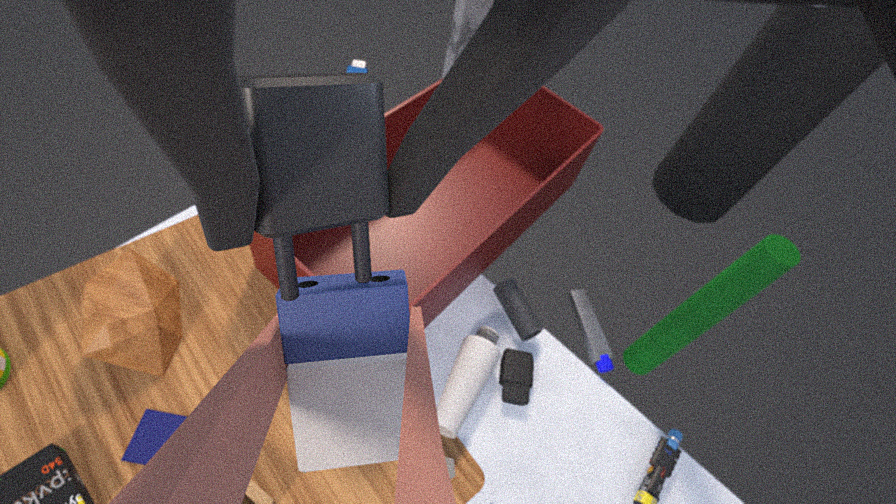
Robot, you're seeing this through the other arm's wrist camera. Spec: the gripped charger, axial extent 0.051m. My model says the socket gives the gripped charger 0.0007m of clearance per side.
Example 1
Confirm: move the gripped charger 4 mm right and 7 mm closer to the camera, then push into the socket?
Not yet. That move goes the wrong way. Tilt the gripped charger's rear end 7.2° farther from the camera, pivoting on its tip. Roll it 22.4° clockwise, as seen from its rear end. Move the gripped charger 4 mm right and 7 mm farther from the camera. Then slide it straight in.
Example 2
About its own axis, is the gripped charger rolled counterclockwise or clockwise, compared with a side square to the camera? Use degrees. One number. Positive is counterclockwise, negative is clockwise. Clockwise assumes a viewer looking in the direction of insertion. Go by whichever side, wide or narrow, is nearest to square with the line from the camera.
16.0
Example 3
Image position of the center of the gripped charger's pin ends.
(328, 288)
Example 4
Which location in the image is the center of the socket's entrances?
(343, 281)
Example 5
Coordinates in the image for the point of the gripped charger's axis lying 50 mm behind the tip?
(306, 80)
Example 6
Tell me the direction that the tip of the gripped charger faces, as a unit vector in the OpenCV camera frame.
[0.00, 0.92, 0.38]
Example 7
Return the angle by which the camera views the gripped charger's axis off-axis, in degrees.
63.9°
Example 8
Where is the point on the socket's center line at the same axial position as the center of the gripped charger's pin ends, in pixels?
(343, 278)
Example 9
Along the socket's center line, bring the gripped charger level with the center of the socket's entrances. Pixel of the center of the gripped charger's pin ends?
(328, 291)
